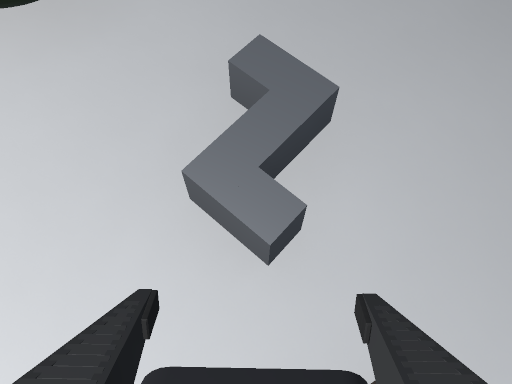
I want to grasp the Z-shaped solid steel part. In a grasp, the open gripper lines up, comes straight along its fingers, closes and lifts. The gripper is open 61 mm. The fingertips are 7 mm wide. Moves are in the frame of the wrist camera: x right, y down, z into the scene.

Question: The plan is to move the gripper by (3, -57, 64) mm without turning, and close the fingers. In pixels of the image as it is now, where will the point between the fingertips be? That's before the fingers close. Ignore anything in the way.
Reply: (263, 140)

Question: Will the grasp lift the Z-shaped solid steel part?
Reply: No.

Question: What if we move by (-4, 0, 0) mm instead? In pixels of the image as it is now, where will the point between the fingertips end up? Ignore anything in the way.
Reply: (244, 300)

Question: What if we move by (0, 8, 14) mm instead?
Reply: (256, 315)

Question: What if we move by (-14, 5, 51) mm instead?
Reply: (224, 284)

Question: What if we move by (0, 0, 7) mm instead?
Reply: (257, 295)

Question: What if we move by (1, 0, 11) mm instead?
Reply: (259, 292)

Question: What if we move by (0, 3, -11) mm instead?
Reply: (256, 319)

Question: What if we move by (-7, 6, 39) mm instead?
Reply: (238, 291)

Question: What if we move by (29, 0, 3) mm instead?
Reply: (349, 298)
